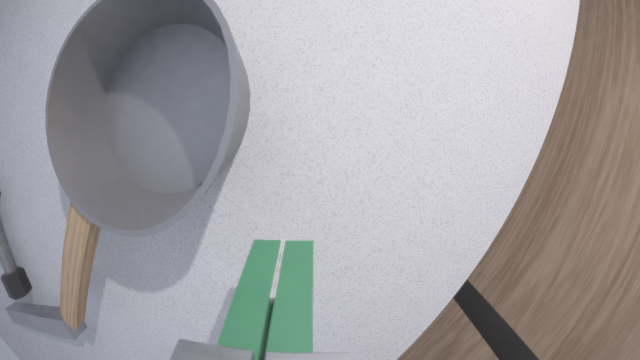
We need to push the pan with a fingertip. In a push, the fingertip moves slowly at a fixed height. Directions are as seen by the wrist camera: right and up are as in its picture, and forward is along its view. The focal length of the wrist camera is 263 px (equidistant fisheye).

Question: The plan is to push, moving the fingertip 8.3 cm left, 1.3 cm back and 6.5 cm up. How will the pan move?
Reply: It slides along with almost no turn.
